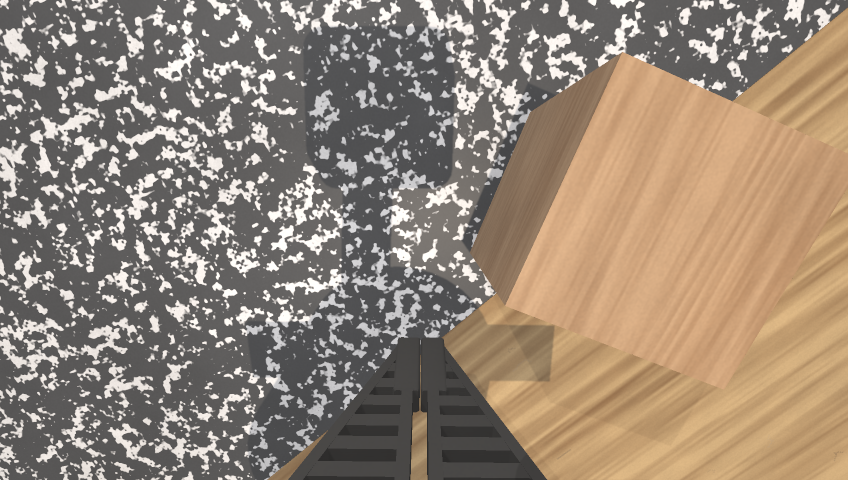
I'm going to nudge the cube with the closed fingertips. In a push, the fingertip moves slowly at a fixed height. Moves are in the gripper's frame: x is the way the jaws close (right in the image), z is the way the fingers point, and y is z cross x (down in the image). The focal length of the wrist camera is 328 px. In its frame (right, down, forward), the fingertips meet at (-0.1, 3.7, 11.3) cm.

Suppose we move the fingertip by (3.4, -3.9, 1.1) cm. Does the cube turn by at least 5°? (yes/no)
yes

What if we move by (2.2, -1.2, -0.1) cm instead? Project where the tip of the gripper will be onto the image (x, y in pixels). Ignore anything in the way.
(489, 321)

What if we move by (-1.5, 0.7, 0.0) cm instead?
(379, 362)

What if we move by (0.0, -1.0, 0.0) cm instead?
(421, 324)

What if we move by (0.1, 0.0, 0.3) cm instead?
(423, 341)
